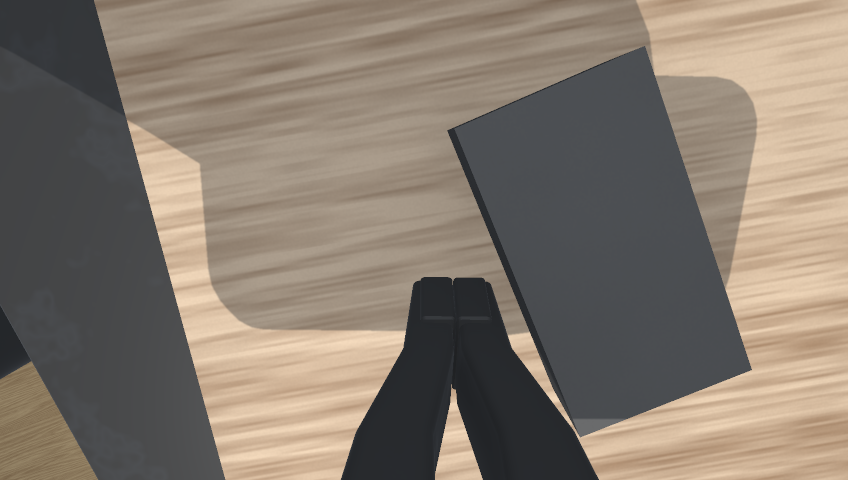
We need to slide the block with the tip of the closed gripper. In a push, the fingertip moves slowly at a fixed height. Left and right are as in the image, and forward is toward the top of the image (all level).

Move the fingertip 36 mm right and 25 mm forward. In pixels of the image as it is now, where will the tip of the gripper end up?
[595, 217]

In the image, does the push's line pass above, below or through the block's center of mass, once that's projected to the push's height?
Above it

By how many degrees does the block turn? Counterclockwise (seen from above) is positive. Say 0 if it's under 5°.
-23
